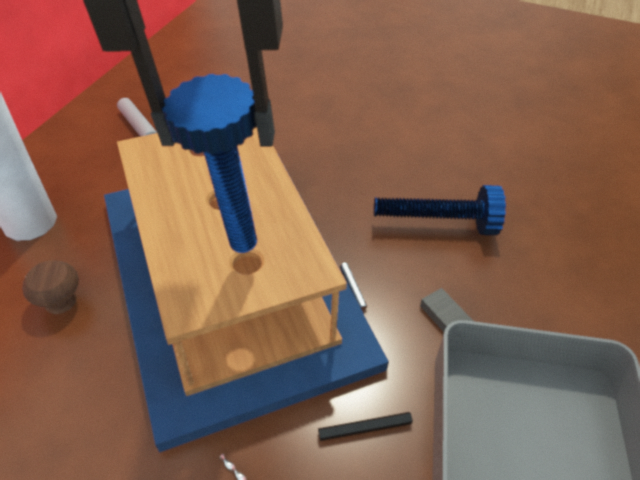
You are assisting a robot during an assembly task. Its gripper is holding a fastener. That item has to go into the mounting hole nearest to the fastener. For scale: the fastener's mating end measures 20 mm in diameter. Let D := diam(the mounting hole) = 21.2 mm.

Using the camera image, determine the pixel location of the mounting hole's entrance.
[247, 261]

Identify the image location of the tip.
[243, 242]

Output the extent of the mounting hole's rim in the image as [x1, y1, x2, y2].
[232, 250, 261, 272]

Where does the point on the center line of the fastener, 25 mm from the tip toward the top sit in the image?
[237, 218]

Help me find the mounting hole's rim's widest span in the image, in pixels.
30

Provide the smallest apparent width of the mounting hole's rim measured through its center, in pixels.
22

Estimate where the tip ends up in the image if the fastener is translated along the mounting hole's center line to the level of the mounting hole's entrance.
[246, 263]

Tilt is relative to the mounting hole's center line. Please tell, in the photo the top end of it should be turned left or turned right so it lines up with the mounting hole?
right

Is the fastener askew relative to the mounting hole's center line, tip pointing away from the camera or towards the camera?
away

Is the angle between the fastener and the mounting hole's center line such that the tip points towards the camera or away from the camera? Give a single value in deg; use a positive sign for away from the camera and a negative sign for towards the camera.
+2

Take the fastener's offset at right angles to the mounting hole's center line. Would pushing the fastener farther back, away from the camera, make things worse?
No
